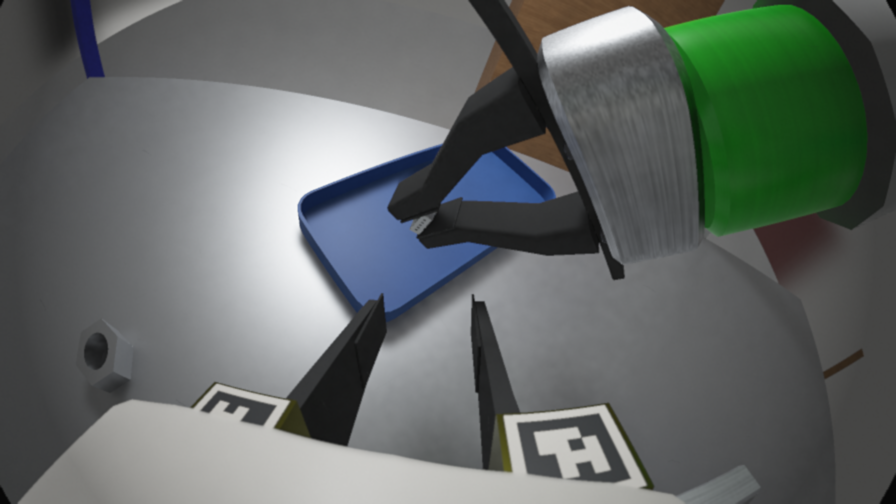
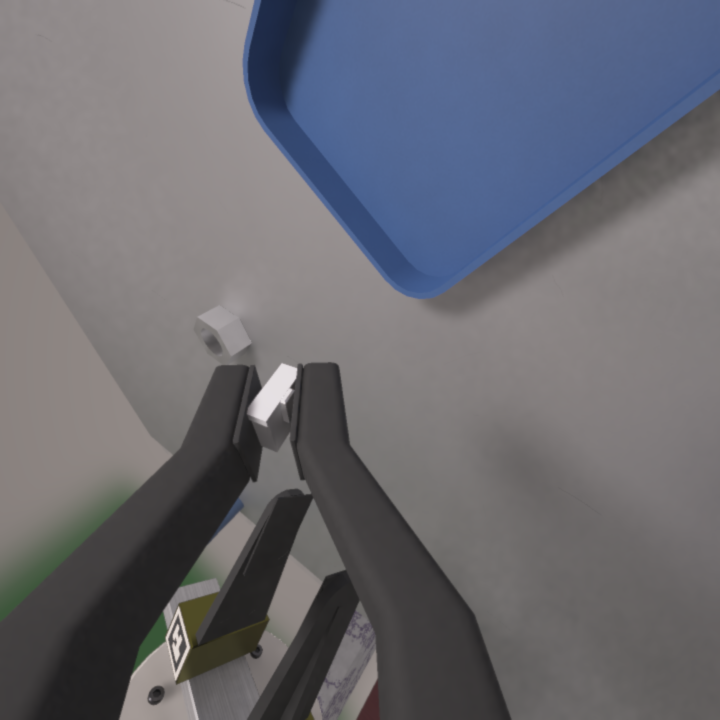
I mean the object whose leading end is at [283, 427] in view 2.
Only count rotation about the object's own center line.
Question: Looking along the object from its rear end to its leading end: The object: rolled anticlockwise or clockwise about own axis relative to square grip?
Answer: Clockwise
